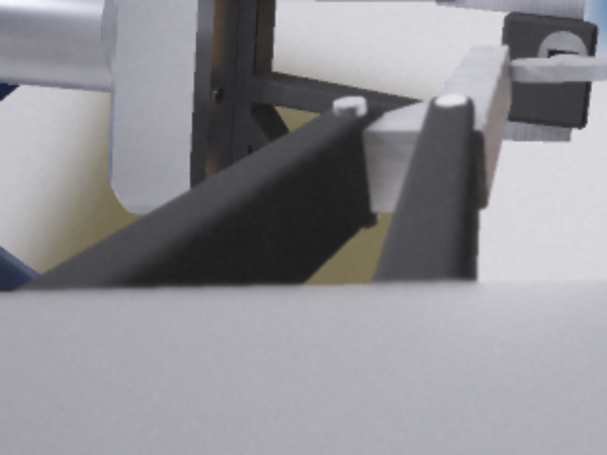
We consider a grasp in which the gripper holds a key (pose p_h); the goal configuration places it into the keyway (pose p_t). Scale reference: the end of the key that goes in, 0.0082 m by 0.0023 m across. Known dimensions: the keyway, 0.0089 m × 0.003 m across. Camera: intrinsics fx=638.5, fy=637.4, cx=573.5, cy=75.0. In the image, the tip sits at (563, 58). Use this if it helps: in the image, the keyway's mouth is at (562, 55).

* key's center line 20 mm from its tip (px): (563, 64)
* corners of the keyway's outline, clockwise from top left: (548, 48), (578, 52), (577, 62), (546, 59)
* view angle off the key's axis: 4°
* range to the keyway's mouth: 18.5 cm
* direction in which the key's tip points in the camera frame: [-0.02, -0.10, 0.99]
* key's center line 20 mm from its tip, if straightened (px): (563, 64)
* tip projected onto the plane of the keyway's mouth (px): (563, 55)

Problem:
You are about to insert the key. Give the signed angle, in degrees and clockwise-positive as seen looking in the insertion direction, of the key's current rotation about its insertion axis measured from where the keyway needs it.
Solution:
-8°

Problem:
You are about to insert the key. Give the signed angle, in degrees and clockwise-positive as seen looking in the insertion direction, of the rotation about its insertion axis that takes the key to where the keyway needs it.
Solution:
+8°

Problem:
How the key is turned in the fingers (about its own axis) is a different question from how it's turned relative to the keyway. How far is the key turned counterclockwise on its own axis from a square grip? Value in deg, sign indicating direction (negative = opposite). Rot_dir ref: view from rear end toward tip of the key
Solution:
0

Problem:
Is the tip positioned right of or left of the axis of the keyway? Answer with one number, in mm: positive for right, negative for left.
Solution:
0.3
